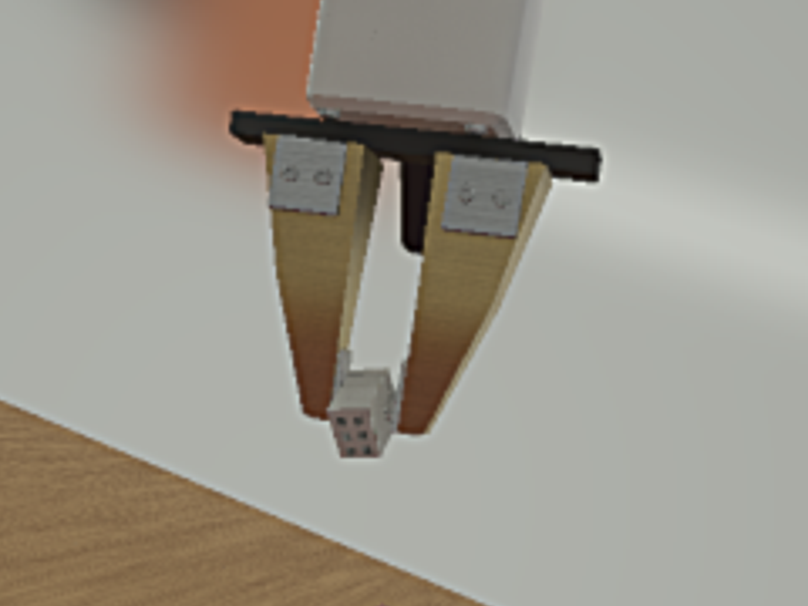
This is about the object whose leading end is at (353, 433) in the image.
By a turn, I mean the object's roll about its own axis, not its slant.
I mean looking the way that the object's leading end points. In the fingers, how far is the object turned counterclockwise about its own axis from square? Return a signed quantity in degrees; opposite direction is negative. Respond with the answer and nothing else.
-16

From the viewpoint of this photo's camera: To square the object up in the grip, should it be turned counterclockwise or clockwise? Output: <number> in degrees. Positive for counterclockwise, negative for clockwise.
-16

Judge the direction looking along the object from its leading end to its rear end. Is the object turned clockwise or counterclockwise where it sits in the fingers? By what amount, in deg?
16 degrees counterclockwise

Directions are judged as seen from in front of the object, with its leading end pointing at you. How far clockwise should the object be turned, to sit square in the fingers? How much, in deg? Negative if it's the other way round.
16
